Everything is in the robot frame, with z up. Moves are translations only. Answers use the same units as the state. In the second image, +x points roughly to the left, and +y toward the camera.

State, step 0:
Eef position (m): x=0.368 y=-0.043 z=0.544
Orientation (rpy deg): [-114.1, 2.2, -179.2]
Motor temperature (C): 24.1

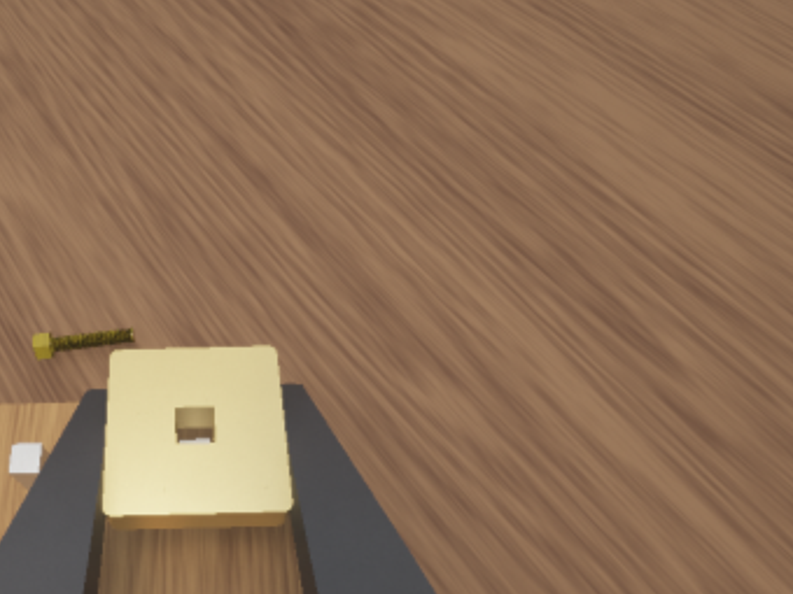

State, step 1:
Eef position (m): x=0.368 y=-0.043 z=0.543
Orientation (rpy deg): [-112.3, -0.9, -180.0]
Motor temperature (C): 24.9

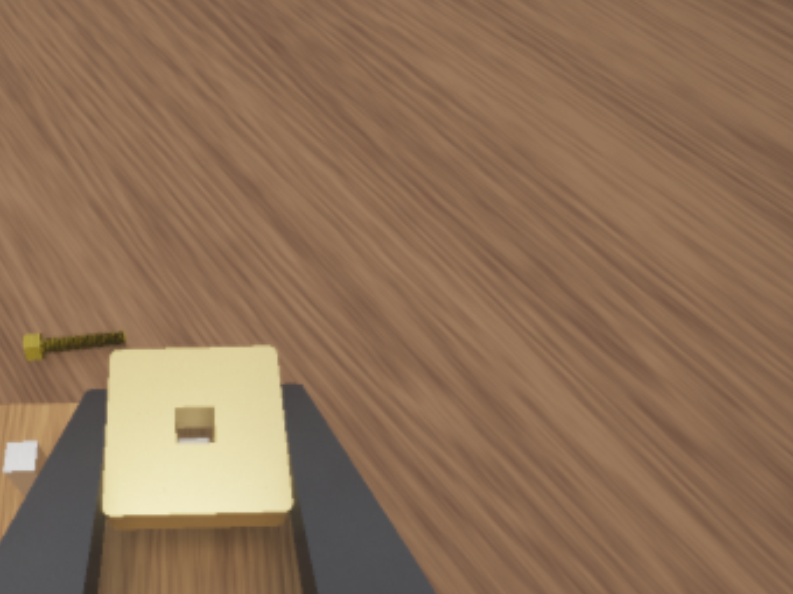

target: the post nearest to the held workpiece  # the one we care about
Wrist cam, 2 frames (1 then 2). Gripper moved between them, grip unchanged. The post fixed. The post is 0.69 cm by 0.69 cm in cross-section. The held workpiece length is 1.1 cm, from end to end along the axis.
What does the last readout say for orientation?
[-112.3, -0.9, -180.0]
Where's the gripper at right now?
x=0.368 y=-0.043 z=0.543
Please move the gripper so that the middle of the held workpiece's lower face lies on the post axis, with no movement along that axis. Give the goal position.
x=0.368 y=-0.042 z=0.543
